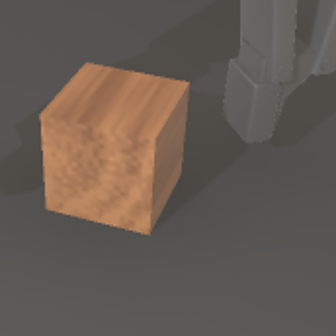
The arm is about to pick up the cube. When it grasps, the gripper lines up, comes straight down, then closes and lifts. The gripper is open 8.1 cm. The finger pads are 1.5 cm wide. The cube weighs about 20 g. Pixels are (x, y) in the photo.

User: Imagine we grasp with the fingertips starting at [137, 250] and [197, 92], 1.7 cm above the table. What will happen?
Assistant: It's held firmly, and lifts cleanly.
